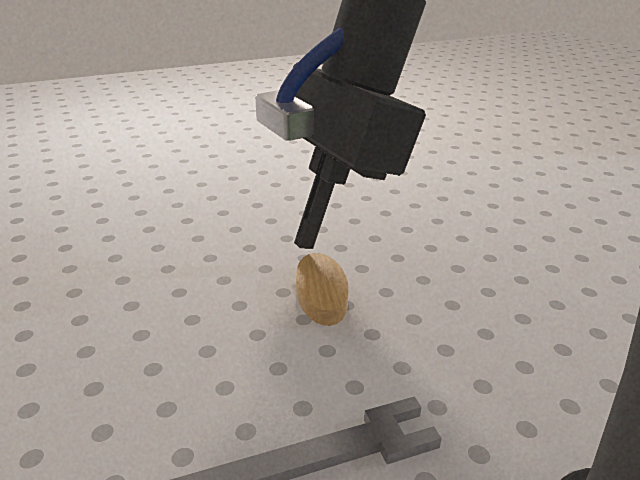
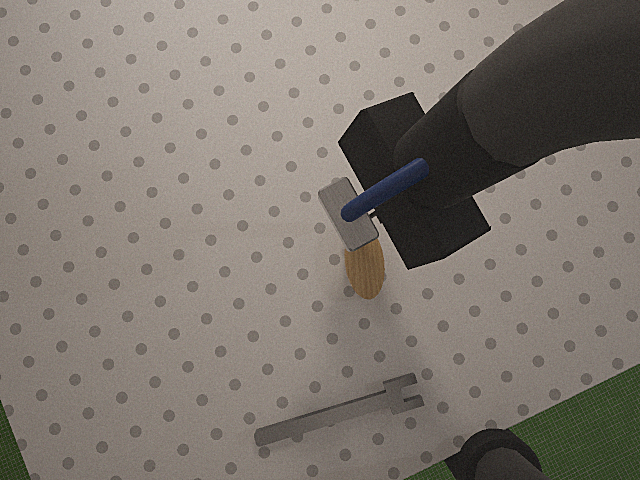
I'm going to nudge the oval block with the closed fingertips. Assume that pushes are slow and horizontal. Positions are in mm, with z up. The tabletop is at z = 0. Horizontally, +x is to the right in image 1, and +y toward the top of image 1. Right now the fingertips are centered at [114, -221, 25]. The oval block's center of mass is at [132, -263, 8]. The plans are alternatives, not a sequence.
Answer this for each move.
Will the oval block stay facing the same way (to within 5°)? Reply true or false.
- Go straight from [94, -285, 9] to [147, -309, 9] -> false
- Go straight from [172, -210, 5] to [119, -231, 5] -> false
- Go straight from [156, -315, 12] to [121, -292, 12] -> false
